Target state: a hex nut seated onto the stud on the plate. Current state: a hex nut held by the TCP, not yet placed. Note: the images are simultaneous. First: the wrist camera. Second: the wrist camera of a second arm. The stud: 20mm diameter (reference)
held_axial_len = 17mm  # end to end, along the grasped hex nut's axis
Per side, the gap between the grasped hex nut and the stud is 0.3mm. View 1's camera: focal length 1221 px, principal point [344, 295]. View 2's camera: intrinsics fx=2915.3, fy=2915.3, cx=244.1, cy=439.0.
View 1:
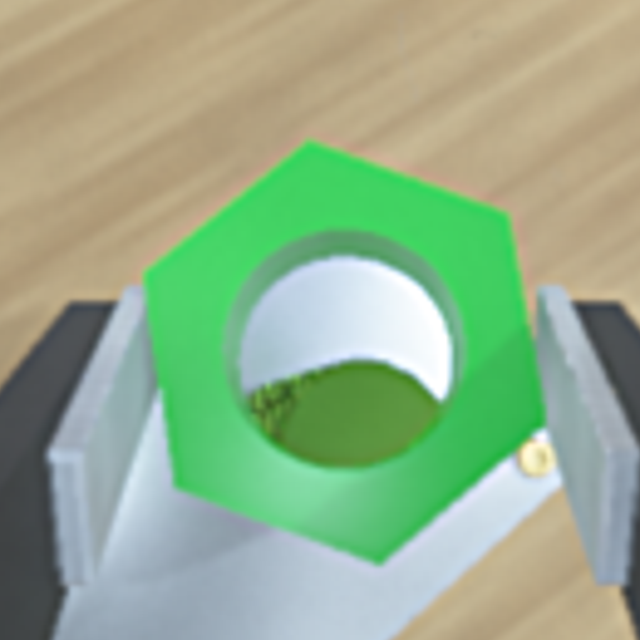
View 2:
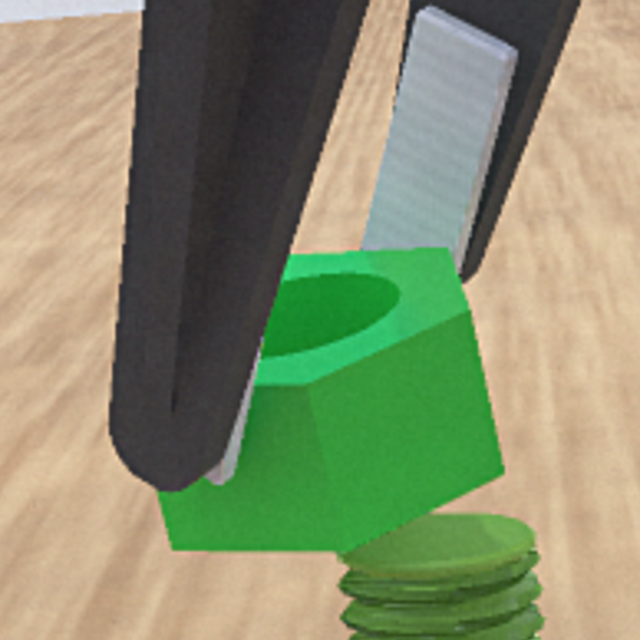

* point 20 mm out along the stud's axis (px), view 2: [420, 332]
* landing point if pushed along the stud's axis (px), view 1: [331, 365]
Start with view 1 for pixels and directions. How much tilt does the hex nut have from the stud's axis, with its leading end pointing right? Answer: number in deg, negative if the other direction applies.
12.3
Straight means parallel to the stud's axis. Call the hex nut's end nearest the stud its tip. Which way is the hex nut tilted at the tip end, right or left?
Right
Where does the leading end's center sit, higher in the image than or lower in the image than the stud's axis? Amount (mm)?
higher, 9 mm
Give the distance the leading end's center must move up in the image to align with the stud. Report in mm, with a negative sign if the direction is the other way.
-9
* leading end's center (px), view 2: [331, 477]
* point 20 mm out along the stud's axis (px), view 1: [423, 454]
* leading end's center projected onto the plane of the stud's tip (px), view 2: [336, 539]
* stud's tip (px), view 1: [369, 451]
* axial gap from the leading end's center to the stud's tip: 6 mm
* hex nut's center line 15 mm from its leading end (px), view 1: [343, 350]
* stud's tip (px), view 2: [436, 536]
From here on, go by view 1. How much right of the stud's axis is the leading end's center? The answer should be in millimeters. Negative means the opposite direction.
-4
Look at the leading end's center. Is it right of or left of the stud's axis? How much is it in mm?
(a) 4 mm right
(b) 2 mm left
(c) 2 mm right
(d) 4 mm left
d
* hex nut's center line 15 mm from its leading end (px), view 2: [297, 334]
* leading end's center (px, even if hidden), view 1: [344, 361]
